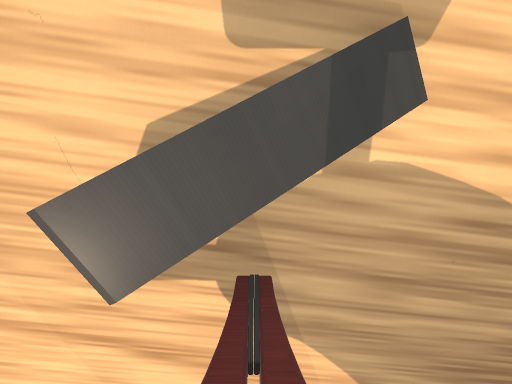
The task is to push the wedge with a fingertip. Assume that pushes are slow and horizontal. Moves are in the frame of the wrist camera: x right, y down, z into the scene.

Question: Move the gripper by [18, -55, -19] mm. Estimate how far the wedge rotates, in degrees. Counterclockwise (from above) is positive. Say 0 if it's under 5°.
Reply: 19

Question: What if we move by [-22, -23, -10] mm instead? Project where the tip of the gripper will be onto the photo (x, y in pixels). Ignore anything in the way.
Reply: [193, 227]

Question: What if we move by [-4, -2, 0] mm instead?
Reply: [244, 275]
